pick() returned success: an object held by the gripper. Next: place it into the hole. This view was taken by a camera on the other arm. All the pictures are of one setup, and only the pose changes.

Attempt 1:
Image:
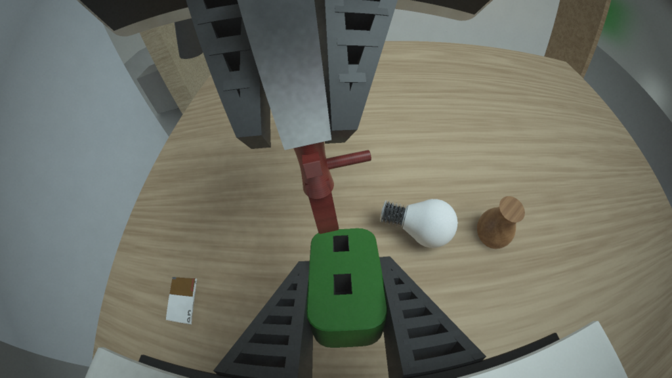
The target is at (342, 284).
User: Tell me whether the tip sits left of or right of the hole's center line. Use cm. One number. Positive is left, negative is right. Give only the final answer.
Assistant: 0.3

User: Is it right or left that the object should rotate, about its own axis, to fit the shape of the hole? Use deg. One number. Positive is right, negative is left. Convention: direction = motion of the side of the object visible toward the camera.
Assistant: -8

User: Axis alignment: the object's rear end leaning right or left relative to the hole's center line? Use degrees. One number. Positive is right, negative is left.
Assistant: -6

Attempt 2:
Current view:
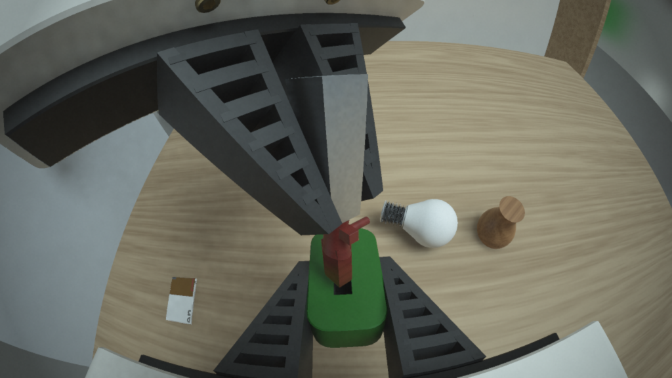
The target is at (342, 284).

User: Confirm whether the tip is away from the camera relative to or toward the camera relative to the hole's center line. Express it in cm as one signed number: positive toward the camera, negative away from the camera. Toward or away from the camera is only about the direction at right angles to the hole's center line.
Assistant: 0.1

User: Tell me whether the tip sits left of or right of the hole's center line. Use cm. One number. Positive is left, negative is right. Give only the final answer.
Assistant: 0.1

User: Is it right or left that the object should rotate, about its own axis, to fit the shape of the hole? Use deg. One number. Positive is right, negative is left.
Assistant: -38

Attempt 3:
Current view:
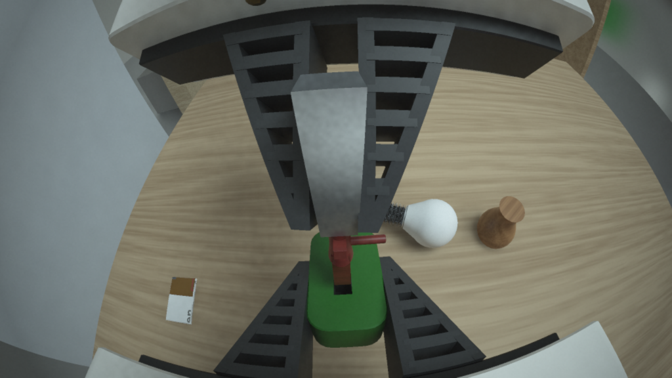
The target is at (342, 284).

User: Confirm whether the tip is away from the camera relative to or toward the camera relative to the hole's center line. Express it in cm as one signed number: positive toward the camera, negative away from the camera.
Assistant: 0.0

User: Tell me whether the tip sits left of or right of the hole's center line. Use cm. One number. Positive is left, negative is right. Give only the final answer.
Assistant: 0.0

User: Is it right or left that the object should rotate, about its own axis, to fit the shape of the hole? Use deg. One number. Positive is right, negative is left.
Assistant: 0

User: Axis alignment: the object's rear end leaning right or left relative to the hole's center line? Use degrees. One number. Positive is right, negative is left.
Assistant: 0

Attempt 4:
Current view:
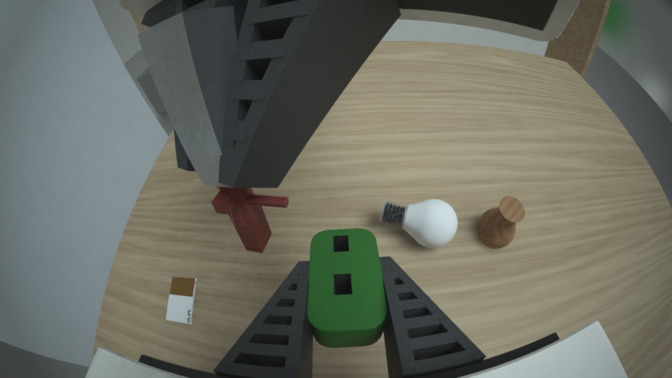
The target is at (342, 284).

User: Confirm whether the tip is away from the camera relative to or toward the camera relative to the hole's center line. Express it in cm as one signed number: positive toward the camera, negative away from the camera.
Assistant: -0.6

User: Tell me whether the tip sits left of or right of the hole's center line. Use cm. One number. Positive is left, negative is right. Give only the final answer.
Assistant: 2.1

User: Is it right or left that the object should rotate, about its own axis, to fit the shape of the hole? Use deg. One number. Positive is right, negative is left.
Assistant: 13

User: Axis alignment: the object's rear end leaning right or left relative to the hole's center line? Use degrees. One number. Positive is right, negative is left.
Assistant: -3
